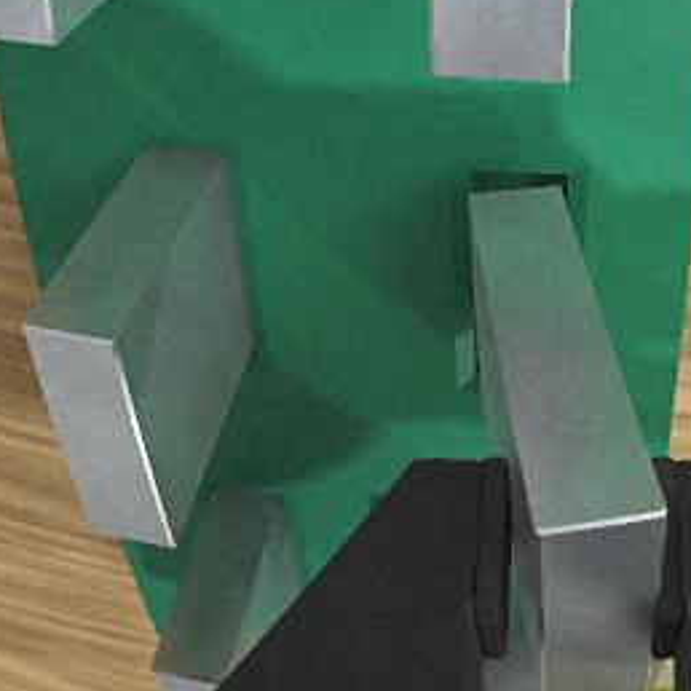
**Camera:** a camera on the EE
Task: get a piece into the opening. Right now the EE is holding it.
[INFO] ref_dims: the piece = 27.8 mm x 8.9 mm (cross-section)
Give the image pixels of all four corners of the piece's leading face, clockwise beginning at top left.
(467, 191), (559, 183), (560, 381), (480, 390)

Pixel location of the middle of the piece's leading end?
(517, 294)

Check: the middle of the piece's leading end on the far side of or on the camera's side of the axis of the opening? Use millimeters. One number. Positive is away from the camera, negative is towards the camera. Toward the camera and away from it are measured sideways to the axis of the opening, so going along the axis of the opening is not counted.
-2.2

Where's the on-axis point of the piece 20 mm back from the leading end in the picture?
(550, 433)

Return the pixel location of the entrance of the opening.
(518, 287)

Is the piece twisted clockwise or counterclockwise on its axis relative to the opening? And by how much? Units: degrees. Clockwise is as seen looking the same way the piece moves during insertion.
1.9° counterclockwise

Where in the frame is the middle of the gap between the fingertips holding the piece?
(578, 484)

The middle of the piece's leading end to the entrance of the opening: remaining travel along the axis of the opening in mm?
4.0 mm

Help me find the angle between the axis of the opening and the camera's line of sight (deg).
38.3

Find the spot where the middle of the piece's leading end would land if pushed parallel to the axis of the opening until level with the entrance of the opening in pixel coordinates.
(519, 271)

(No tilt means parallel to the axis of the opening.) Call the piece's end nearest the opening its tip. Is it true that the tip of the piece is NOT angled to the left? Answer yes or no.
no

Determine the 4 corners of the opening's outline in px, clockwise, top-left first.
(470, 175), (568, 179), (561, 383), (474, 379)

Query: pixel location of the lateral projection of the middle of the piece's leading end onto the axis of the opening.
(516, 310)

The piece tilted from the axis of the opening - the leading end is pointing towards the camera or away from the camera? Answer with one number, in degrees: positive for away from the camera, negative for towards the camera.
-1.4

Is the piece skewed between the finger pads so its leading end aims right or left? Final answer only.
left

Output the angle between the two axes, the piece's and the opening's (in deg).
11.2
